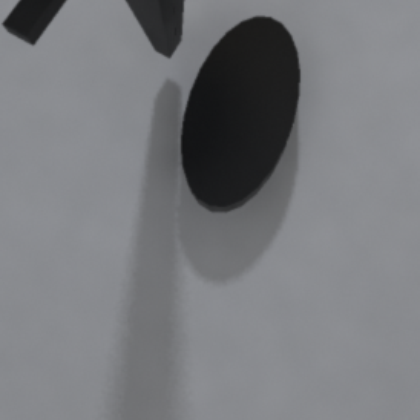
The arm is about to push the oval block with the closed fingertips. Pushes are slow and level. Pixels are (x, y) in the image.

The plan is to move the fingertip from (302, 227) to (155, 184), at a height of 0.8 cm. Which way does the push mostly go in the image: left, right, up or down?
left

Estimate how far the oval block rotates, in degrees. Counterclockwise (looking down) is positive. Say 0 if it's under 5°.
-30
